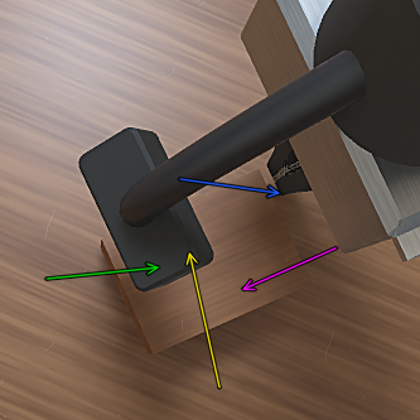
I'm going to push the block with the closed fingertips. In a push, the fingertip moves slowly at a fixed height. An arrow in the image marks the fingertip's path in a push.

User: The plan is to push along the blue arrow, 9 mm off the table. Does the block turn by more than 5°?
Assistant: Yes.
